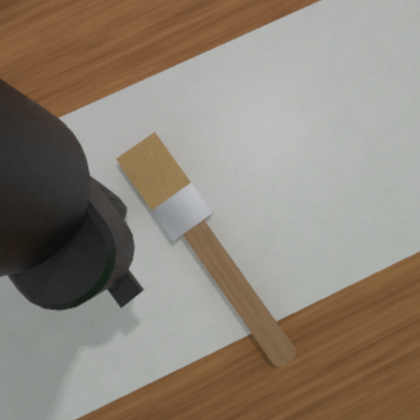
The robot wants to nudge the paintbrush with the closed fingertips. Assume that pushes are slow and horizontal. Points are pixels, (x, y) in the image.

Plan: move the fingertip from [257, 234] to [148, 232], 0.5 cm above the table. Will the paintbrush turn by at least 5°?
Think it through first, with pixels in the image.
In the image, it goes mostly left.
The center of mass is at [199, 235].
The push's line passes through the center of mass.
Pushing left, through the center of mass, slides it with almost no turn.
Answer: No.
